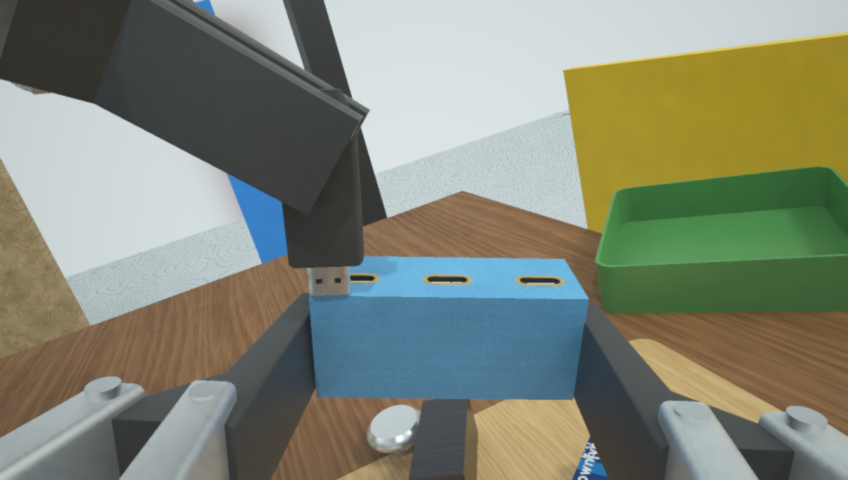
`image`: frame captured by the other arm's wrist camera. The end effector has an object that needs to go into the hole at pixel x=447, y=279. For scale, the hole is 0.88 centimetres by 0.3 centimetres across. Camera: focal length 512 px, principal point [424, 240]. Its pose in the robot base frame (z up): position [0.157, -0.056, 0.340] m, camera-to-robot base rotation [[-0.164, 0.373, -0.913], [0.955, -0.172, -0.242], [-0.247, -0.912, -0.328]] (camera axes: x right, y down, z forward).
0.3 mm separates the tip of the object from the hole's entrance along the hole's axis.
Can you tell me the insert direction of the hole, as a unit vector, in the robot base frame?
[0.00, -0.27, -0.96]
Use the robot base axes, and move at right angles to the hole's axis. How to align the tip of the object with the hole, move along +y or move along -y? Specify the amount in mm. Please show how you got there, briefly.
Move right ≈ 24.4 mm, along [-0.23, 0.94, -0.26]
Move to the far side ≈ 6.1 mm, along [-0.97, -0.22, 0.06]
y: 24.4 × 0.94 + 6.1 × -0.22 = 21.6 mm
So: 21.6 mm +y
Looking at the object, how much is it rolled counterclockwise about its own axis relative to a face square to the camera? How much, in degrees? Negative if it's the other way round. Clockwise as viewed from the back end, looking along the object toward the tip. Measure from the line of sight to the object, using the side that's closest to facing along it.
-9
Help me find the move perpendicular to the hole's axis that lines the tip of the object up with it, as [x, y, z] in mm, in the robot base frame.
[-11.4, 21.6, -6.0]
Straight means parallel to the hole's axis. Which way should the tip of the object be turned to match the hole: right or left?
Left
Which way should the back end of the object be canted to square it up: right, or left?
It should be canted right.
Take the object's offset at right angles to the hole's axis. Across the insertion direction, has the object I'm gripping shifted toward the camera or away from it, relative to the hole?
It has shifted toward the camera.
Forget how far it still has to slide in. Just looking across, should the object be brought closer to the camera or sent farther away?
farther away
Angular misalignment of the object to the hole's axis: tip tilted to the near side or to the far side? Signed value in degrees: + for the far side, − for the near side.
-3
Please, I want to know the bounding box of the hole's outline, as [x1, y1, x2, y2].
[427, 276, 467, 283]
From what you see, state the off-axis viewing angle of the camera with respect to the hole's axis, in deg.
63
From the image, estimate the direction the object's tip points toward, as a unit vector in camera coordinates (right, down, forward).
[0.02, 0.94, 0.33]
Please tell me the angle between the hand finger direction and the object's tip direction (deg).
58
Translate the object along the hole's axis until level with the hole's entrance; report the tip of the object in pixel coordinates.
[330, 294]
